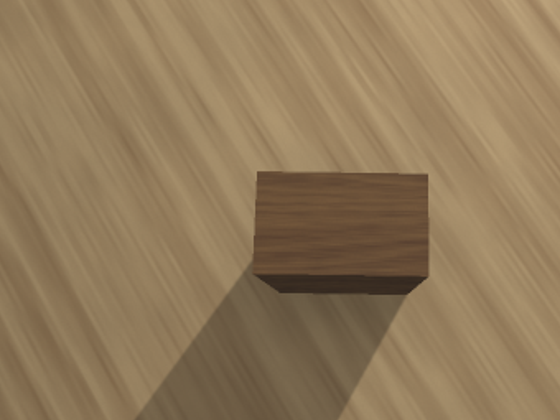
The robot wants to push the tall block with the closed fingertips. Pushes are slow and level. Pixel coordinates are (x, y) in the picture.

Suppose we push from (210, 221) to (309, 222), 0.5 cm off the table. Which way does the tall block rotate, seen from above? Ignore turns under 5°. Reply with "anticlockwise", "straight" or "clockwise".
clockwise

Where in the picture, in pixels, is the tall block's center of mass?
(343, 242)

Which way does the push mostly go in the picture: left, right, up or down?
right
